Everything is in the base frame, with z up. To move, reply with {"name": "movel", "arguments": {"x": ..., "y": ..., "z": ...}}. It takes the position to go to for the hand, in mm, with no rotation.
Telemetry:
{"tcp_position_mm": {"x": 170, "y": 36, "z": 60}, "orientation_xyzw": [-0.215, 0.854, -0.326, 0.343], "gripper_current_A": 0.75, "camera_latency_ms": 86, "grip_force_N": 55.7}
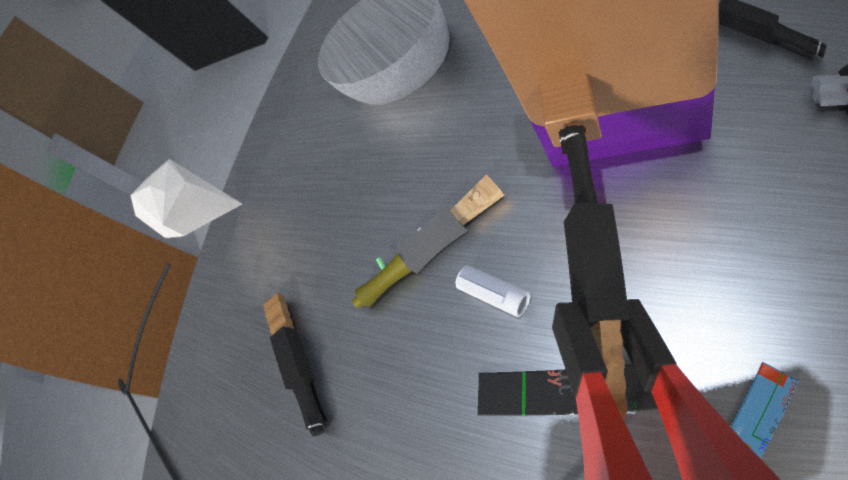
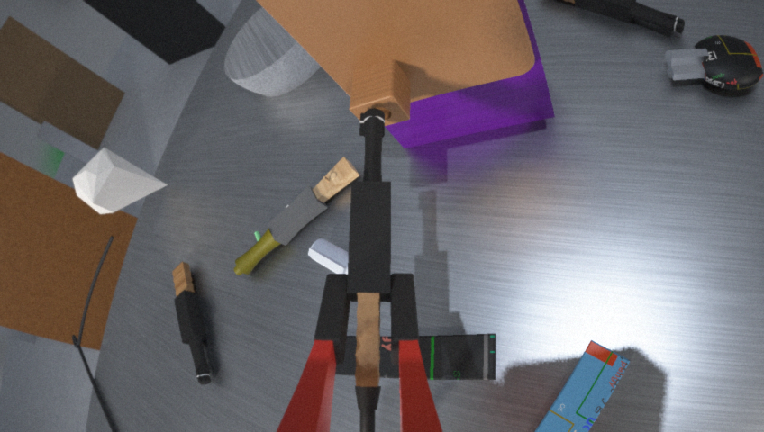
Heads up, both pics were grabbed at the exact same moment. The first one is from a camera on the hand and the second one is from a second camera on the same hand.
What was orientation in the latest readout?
[-0.215, 0.854, -0.326, 0.343]
